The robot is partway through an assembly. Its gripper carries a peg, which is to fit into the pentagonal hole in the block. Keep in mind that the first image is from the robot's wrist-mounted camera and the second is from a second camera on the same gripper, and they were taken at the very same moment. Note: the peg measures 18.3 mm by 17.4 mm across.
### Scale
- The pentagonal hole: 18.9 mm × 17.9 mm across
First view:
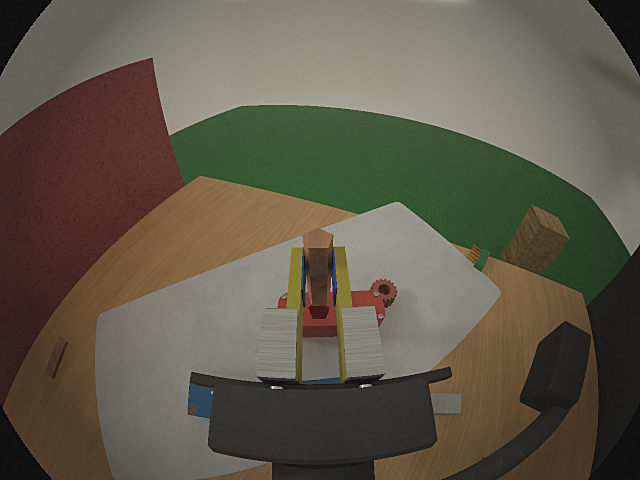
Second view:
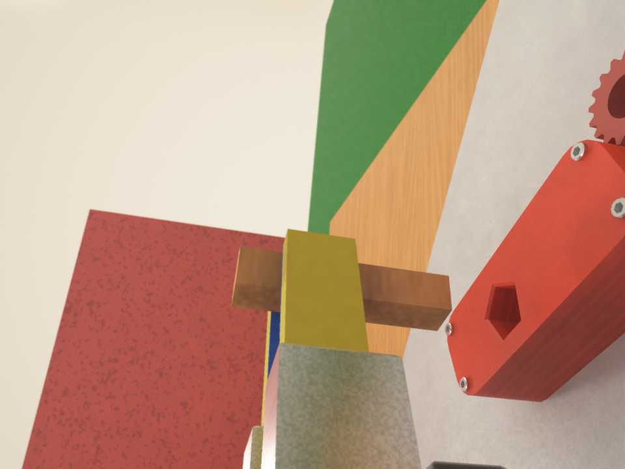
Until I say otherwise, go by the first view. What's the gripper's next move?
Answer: It's lined up and straight, so slide it straight in.
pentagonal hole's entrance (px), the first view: (319, 310)
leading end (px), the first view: (319, 297)
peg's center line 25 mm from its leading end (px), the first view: (318, 279)
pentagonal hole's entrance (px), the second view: (501, 309)
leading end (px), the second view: (439, 300)
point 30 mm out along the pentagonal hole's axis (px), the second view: (417, 298)
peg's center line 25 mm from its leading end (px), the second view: (365, 291)
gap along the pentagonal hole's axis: 22.4 mm
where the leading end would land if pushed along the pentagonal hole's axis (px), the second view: (502, 309)
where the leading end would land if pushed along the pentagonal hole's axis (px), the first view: (319, 310)

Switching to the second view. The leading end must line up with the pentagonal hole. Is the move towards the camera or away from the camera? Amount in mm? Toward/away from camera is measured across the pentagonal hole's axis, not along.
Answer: 0.0 mm
